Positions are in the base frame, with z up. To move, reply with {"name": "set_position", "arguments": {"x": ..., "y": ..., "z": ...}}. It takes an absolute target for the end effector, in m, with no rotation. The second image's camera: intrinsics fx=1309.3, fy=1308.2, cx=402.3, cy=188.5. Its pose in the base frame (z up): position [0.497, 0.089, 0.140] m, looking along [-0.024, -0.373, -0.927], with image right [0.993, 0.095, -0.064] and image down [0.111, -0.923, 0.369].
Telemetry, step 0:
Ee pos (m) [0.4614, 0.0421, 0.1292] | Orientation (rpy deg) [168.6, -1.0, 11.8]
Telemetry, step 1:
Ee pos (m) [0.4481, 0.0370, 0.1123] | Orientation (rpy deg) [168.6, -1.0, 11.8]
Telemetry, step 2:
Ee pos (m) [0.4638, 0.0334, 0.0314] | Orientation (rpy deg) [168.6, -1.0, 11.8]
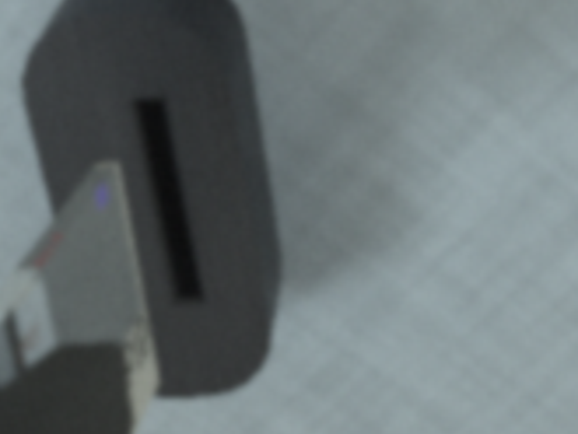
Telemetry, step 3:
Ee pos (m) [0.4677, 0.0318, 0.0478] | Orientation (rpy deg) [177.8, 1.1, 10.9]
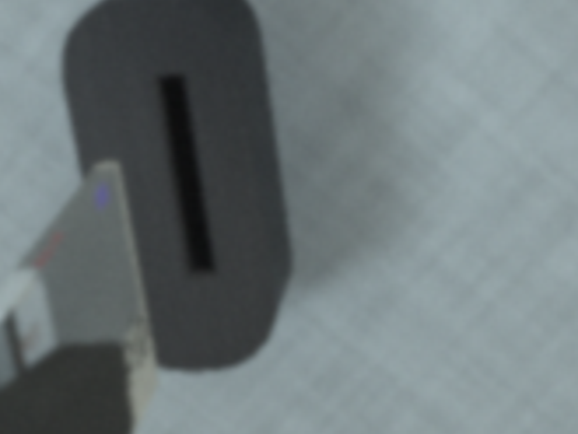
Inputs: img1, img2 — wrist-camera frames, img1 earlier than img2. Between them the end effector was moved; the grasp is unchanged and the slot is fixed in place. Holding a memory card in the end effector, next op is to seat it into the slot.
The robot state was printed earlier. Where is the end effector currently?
[0.4677, 0.0318, 0.0478]
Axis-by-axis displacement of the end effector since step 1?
[0.0196, -0.0052, -0.0645]
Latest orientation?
[177.8, 1.1, 10.9]
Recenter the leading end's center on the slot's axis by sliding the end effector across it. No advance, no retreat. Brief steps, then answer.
Now at [0.4677, 0.0318, 0.0478]
Move by [-0.0001, 0.0000, 0.0000]
x: 0.4677 - 0.0001 = 0.4676
y: 0.0318 + 0.0000 = 0.0318
z: 0.0478 + 0.0000 = 0.0478
=> {"name": "set_position", "arguments": {"x": 0.4676, "y": 0.0318, "z": 0.0478}}
